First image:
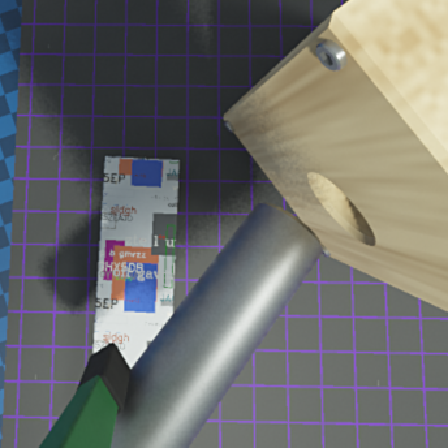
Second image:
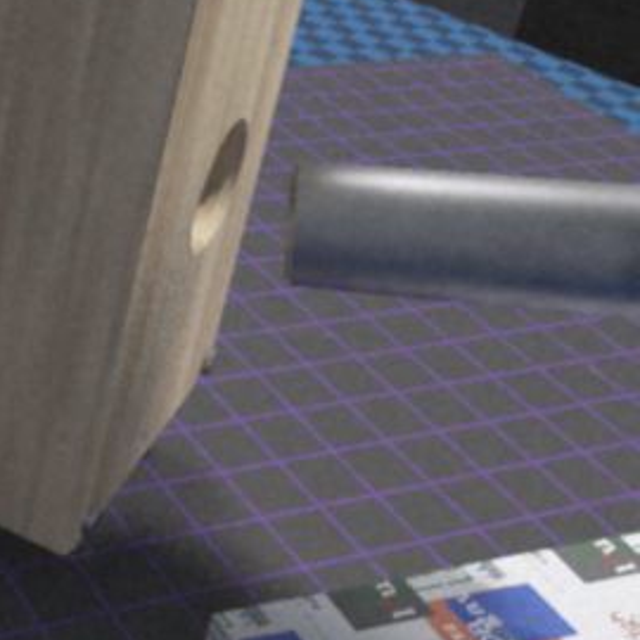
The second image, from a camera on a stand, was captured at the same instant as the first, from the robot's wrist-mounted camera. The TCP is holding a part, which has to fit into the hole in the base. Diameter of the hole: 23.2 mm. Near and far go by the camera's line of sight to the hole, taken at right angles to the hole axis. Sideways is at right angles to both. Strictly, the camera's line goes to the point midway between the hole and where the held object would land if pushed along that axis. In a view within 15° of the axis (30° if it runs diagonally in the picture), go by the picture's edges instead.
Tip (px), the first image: (290, 225)
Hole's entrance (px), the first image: (339, 208)
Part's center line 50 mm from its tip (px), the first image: (184, 370)
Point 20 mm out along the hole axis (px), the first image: (286, 249)
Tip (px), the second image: (289, 222)
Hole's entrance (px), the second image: (220, 185)
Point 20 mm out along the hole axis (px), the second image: (324, 222)
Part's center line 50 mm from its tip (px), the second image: (590, 248)
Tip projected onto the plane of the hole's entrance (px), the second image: (211, 195)
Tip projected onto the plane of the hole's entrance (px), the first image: (329, 195)

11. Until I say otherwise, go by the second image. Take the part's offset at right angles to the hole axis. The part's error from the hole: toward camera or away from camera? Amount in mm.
Toward camera, 4.2 mm.

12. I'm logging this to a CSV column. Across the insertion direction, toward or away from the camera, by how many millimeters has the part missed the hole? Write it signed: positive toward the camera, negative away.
4.2

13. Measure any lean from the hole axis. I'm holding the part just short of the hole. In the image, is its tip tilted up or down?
Down

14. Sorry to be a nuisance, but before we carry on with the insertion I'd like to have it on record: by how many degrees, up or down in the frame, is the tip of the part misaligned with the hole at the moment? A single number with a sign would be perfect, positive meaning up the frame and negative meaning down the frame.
-15°

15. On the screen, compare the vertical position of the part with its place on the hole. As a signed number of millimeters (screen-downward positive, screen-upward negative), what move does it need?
-2.2 mm

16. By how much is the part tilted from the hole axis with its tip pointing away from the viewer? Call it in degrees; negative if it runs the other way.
-6

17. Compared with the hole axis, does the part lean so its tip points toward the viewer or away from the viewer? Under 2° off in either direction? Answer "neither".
Toward
